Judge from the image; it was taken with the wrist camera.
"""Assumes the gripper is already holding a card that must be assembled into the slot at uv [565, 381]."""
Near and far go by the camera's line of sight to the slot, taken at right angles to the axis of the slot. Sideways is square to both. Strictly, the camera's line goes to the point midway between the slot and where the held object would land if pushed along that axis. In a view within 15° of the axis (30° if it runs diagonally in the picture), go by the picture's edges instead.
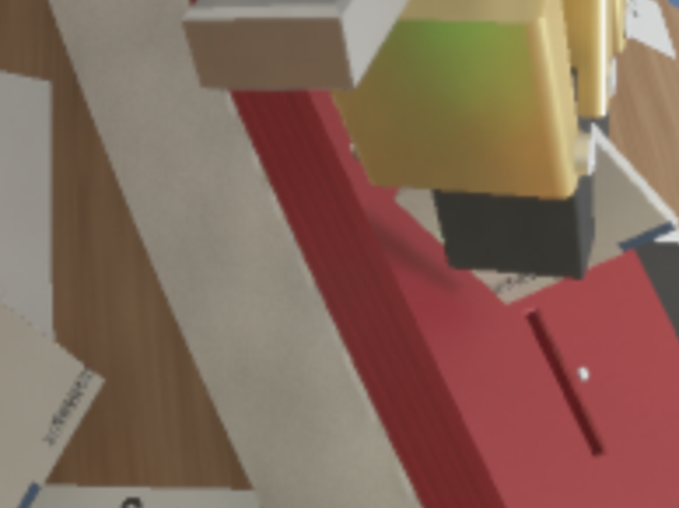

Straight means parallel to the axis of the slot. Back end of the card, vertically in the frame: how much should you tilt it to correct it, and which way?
6°, up

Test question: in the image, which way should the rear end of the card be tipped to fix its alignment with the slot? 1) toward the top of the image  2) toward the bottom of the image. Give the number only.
1

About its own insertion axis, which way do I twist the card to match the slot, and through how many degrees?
Clockwise, through 37 degrees.

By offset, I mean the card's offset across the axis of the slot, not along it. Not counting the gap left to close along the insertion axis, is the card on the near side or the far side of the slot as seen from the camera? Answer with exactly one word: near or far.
near

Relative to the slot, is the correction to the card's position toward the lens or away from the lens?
Away from the lens

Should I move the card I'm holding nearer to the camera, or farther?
I should move it farther.

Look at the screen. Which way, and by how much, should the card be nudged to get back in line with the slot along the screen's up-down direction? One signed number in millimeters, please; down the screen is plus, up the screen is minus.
+26.1 mm

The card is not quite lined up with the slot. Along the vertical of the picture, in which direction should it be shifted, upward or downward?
Downward
